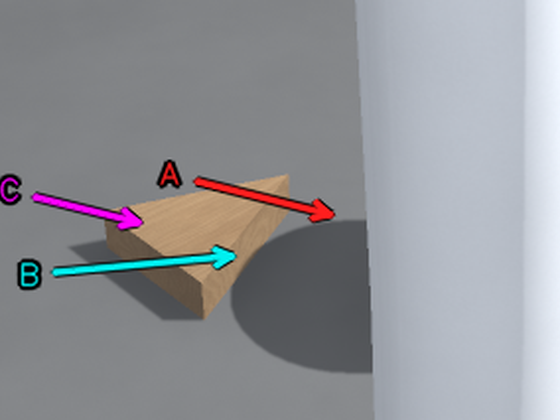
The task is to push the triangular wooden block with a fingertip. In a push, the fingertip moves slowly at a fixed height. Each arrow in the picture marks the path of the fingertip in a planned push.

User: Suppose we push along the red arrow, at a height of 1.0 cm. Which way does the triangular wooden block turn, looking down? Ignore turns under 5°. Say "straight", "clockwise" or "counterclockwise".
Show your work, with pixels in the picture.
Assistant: The push goes from [197, 181] to [329, 214].
In the picture, it goes mostly right.
The center of mass is at [199, 239].
The push's line passes above the center of mass.
Pushing right, above the center of mass, turns it clockwise.
Answer: clockwise
